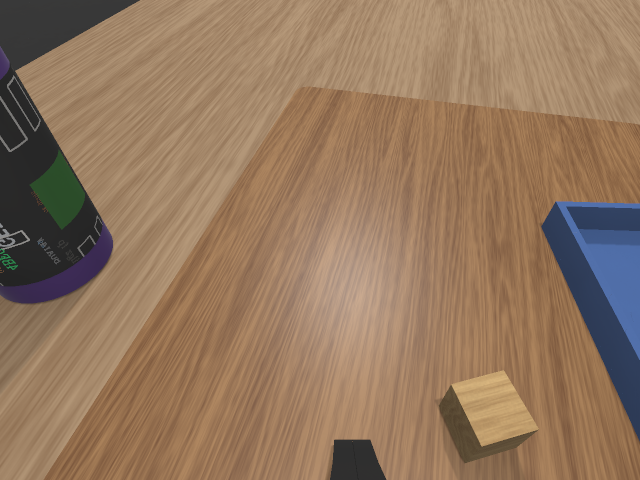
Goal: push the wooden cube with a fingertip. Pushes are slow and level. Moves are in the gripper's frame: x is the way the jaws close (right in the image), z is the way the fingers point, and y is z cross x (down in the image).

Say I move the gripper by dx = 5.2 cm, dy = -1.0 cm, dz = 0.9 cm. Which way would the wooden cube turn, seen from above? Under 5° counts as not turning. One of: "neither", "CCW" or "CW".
CW
